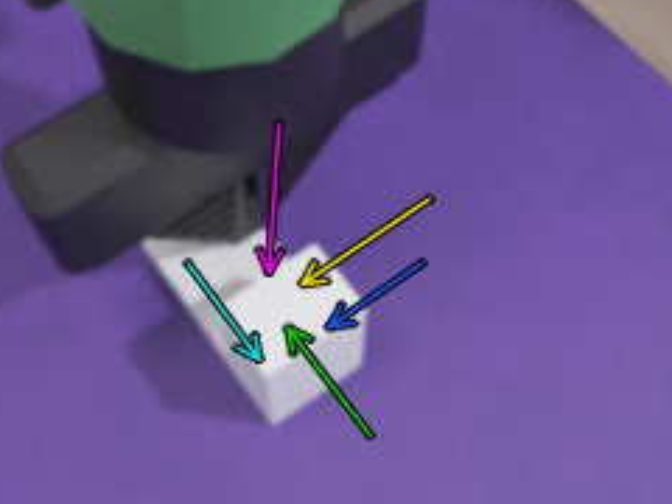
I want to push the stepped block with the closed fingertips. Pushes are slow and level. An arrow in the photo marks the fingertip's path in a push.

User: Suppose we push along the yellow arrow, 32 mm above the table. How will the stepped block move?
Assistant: It slides along with almost no turn.
